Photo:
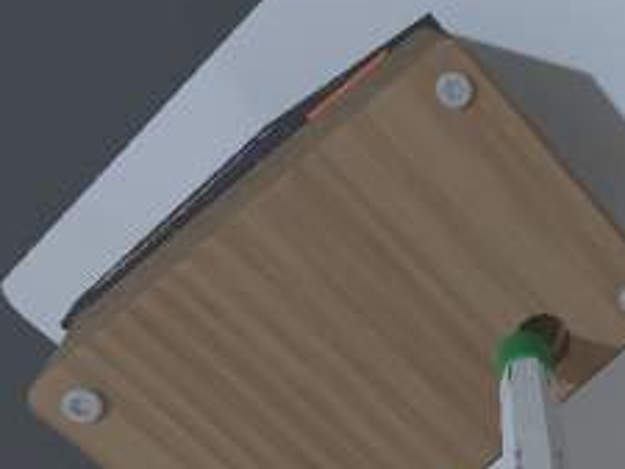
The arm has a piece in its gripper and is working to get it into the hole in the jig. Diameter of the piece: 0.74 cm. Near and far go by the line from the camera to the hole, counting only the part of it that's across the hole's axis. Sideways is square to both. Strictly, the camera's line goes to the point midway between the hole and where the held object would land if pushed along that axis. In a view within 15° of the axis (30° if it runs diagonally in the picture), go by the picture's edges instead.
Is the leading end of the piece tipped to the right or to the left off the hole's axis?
Right

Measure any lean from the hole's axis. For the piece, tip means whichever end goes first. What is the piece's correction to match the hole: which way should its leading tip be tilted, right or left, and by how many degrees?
Left, 6 degrees

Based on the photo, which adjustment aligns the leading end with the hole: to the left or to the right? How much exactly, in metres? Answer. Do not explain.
Right, 0.003 m

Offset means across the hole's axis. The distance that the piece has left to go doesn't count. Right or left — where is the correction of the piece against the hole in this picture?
Right

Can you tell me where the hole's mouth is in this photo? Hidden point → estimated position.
(543, 341)

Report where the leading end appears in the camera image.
(524, 354)

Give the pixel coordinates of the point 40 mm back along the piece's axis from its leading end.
(534, 445)

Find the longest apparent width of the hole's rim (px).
57 px

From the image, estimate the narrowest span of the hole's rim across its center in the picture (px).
54 px

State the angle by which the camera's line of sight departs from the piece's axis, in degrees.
16°

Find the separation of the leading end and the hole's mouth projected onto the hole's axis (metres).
0.004 m

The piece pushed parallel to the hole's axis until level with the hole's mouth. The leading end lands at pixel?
(520, 347)

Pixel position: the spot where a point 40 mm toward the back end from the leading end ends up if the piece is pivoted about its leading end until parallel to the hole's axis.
(573, 441)

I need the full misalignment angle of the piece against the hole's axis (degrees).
7°
